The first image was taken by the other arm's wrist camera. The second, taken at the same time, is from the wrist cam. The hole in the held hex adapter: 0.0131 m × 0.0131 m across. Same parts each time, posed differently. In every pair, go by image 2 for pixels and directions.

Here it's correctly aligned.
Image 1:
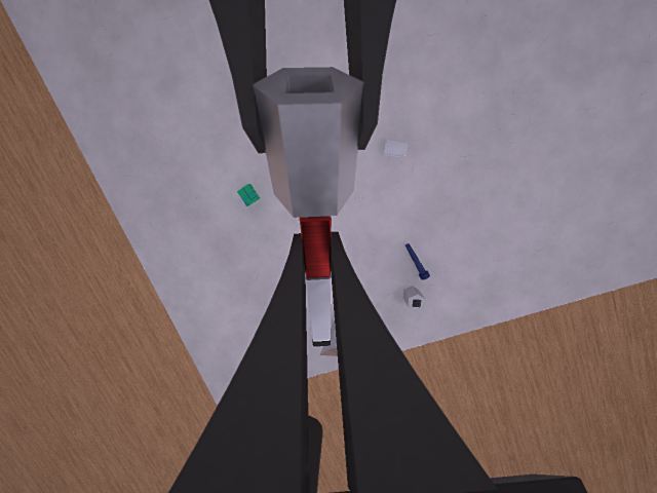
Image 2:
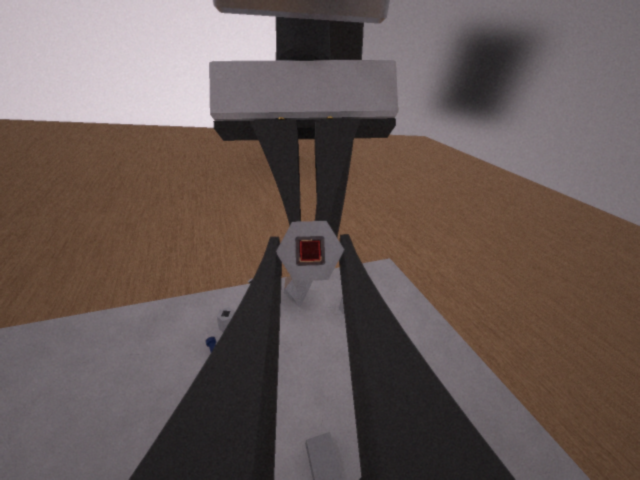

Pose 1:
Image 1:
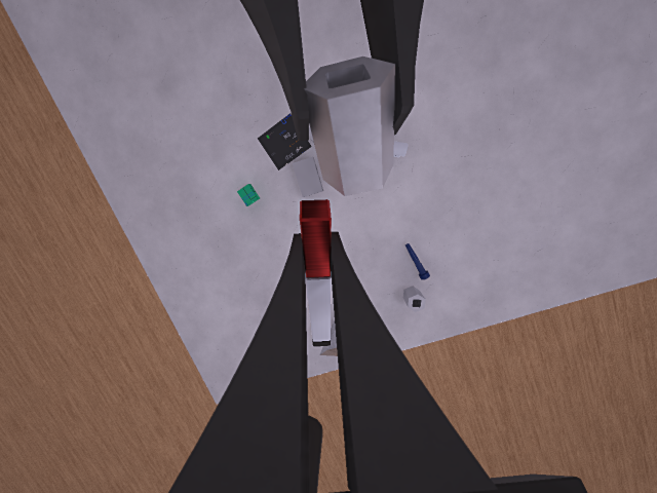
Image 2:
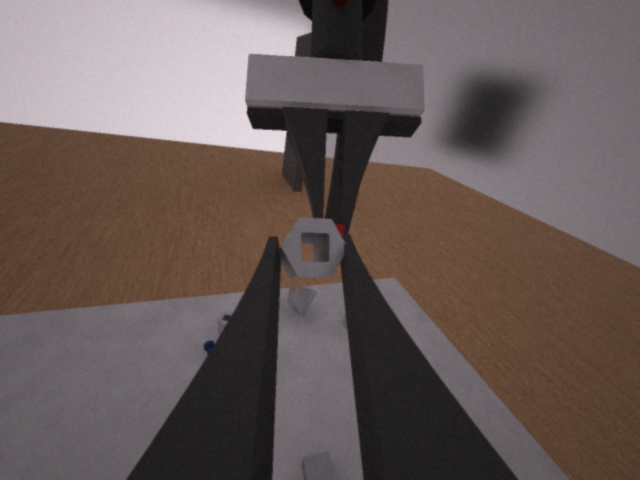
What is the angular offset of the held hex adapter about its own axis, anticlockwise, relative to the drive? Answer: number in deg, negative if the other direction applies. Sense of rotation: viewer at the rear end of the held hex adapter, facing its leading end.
2
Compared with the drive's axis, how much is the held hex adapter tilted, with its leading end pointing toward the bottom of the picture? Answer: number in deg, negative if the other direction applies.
1
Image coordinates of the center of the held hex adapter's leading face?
(302, 254)
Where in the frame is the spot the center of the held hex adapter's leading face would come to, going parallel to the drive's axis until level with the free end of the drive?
(302, 255)
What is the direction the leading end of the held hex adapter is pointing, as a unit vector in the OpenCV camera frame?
[-0.23, 0.15, 0.96]

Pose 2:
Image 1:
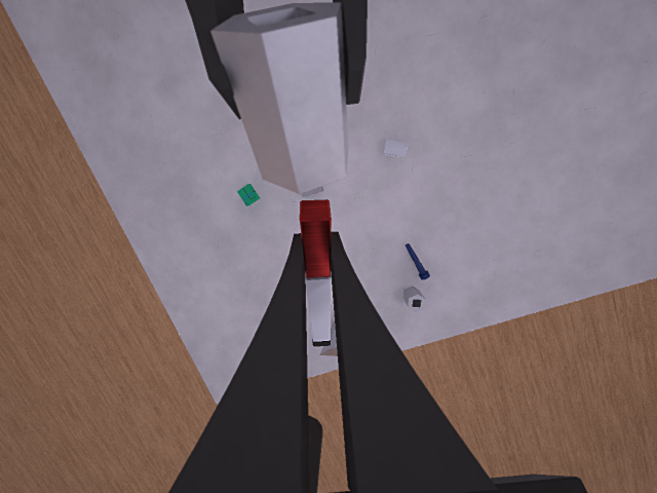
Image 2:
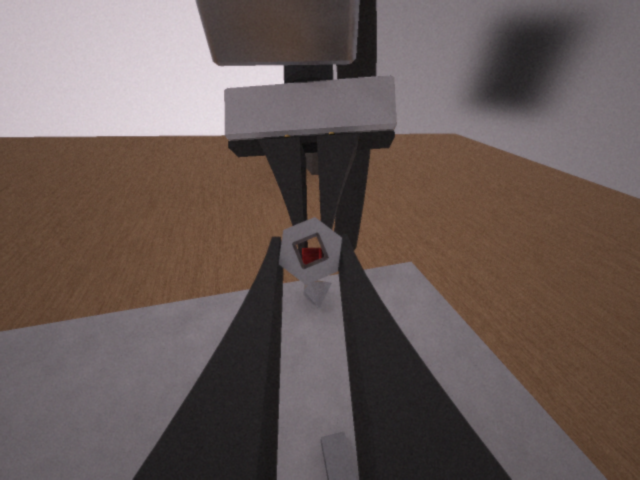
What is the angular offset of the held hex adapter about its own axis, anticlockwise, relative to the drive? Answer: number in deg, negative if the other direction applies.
20
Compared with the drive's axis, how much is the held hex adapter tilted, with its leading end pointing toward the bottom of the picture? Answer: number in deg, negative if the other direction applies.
0
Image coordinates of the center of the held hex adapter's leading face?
(310, 250)
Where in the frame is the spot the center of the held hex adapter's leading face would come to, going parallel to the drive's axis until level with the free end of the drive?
(313, 251)
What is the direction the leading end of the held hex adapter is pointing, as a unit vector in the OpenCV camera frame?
[-0.04, 0.04, 1.00]

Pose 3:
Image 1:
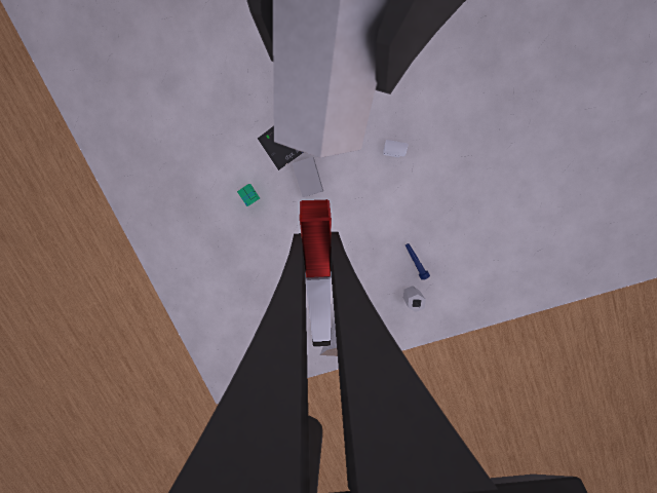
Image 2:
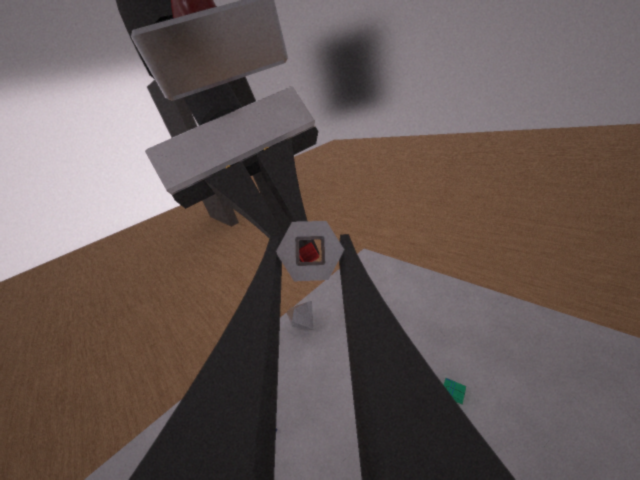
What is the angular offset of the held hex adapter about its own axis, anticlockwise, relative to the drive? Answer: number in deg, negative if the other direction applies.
-29
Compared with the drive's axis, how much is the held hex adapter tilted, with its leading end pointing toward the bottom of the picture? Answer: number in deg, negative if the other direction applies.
-8
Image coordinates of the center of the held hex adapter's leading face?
(310, 250)
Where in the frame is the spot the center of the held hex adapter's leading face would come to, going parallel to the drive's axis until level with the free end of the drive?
(306, 256)
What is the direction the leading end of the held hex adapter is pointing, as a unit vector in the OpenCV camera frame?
[-0.04, 0.04, 1.00]

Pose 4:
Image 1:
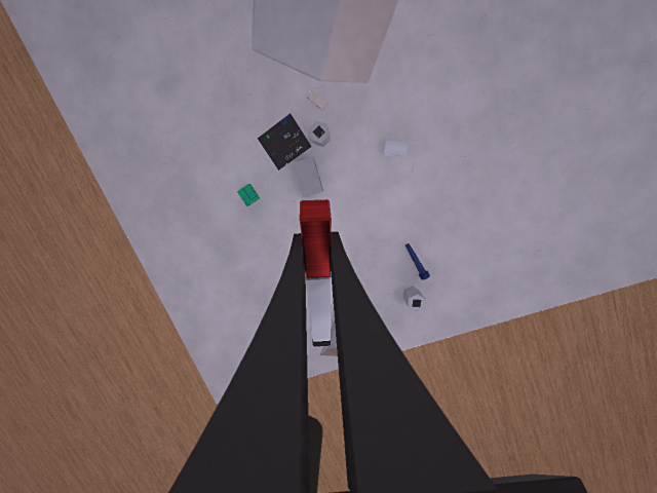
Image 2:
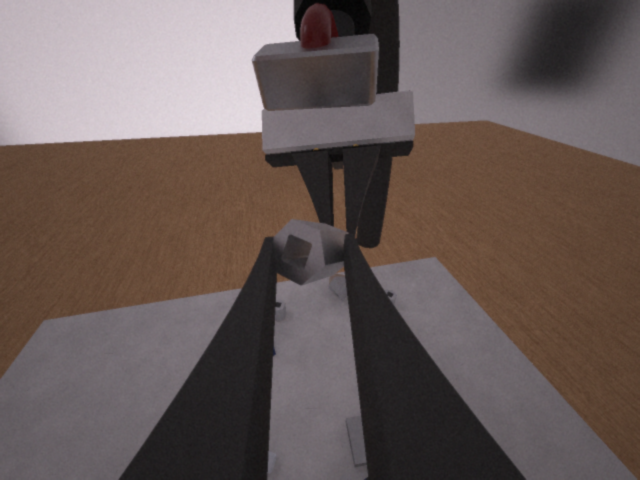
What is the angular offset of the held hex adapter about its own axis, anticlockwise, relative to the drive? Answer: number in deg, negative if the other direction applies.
-23
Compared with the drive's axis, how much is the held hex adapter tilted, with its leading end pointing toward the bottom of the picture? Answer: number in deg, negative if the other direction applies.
-1
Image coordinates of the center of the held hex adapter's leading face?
(329, 249)
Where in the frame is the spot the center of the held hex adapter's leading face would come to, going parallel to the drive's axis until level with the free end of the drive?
(337, 248)
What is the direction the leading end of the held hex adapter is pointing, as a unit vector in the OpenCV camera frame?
[0.43, 0.00, 0.90]
